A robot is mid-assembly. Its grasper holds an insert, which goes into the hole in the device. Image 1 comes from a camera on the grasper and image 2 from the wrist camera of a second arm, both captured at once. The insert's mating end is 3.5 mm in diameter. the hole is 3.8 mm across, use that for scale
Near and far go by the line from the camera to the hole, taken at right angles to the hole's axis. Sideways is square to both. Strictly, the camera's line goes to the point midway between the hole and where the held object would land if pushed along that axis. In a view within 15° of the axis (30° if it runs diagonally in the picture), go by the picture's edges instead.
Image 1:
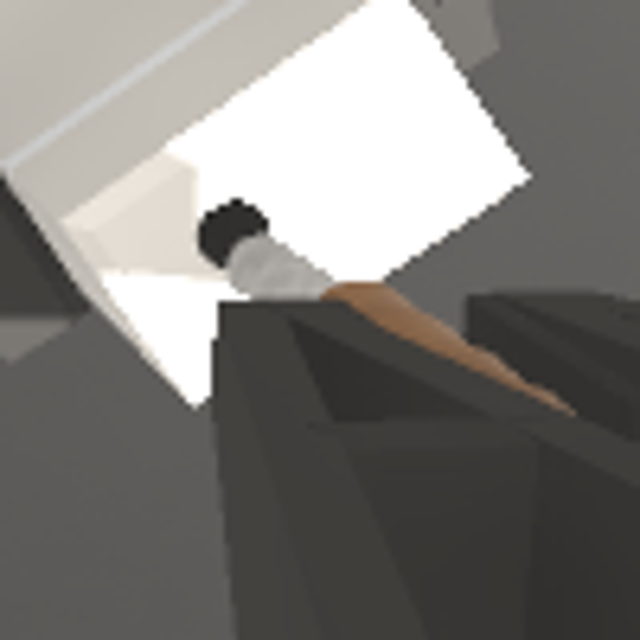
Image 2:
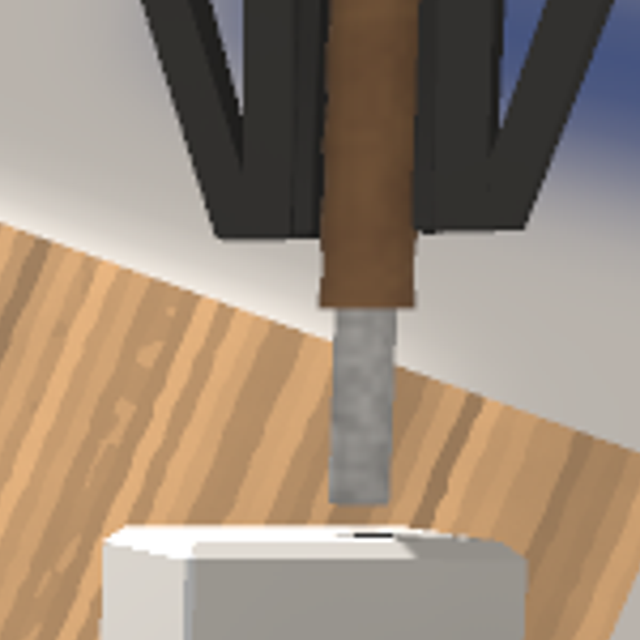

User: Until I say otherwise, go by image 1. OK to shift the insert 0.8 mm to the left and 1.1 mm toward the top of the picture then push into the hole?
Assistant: No. Swing the insert's tail end 2 degrees toward the bottom of the picture, pivoting on its tip. Then make that move, and guide it straight in.
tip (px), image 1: (259,266)
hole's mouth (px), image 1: (233,234)
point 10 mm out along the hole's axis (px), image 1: (308,295)
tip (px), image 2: (358,503)
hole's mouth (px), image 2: (367,534)
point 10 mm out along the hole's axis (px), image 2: (373,375)
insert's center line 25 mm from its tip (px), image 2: (373,102)
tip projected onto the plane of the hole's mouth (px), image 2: (357,533)
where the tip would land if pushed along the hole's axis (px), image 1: (246,255)
